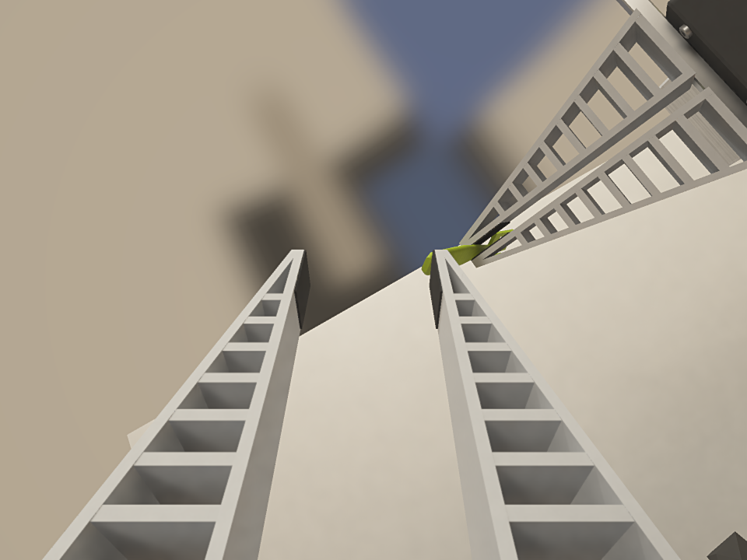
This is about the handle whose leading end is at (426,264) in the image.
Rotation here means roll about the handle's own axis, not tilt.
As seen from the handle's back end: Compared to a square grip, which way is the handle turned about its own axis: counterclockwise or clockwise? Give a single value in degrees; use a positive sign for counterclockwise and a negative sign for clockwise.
-27
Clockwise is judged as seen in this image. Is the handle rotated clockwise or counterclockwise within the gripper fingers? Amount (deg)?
27° counterclockwise
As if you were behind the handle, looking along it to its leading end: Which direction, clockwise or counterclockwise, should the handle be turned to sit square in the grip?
counterclockwise
